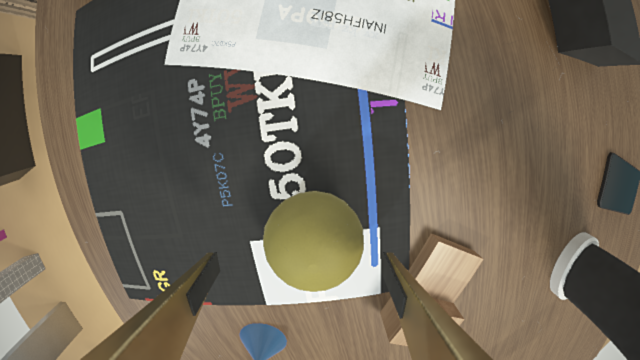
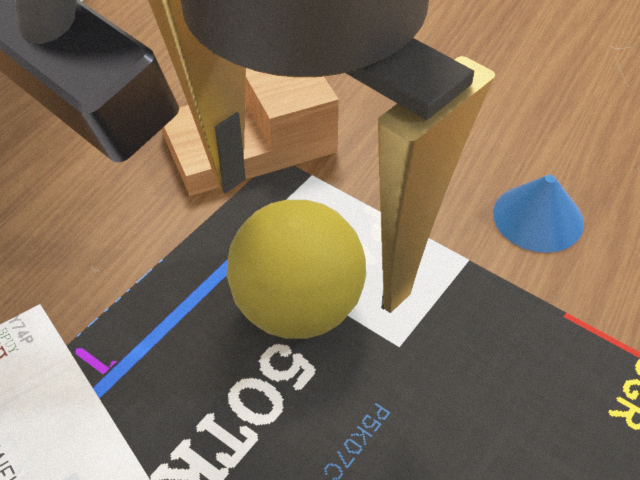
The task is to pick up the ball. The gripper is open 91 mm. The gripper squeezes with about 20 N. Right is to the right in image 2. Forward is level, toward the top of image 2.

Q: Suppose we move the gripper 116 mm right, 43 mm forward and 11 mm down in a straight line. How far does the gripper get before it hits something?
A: All the way
